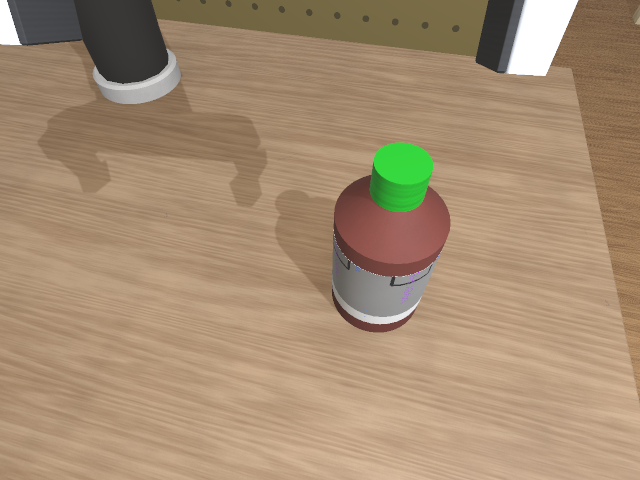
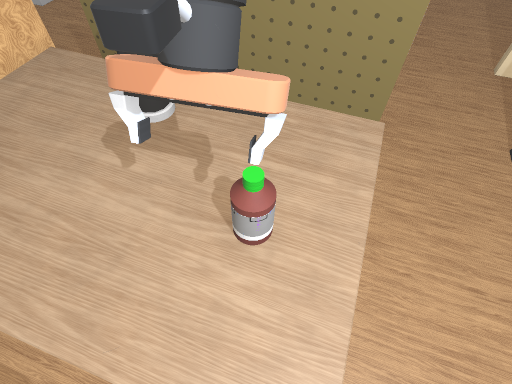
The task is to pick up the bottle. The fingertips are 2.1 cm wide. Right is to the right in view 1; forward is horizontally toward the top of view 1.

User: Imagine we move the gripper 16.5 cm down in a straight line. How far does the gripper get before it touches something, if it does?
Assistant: About 11.4 cm
